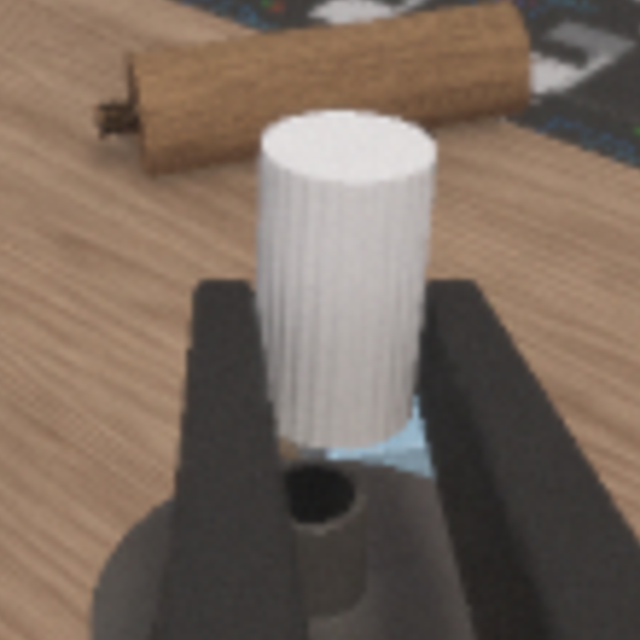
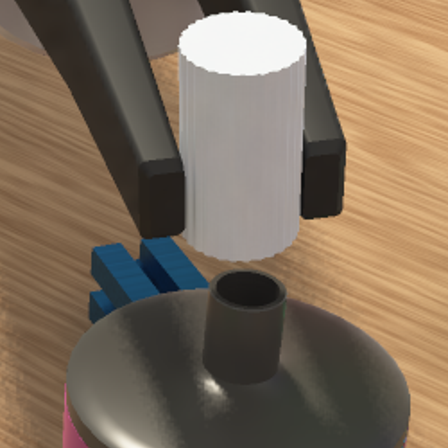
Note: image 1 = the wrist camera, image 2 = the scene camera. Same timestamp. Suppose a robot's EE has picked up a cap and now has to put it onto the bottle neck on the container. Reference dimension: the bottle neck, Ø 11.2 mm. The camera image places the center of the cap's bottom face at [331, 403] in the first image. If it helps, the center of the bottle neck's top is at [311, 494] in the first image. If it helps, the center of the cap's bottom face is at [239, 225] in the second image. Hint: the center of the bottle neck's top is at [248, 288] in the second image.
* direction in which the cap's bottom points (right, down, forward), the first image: [0.00, 0.89, 0.46]
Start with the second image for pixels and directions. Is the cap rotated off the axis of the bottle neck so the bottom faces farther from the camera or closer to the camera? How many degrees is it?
farther, 6°
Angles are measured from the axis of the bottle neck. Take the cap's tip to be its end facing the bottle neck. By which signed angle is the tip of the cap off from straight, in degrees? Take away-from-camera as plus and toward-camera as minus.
+6°
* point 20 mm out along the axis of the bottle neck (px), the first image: [304, 340]
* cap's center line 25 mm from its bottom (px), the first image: [345, 183]
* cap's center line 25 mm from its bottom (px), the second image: [242, 69]
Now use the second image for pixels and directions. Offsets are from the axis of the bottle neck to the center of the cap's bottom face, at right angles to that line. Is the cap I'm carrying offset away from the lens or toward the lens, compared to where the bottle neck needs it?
It's offset toward the lens.
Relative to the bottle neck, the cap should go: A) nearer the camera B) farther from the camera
B
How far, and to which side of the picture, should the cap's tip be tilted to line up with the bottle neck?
4° to the left
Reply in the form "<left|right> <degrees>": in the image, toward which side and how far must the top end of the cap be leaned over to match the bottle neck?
right 4
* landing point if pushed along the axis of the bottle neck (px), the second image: [232, 293]
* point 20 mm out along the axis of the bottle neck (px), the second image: [261, 164]
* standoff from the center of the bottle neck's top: 11.1 mm
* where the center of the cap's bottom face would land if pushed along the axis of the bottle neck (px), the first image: [334, 486]
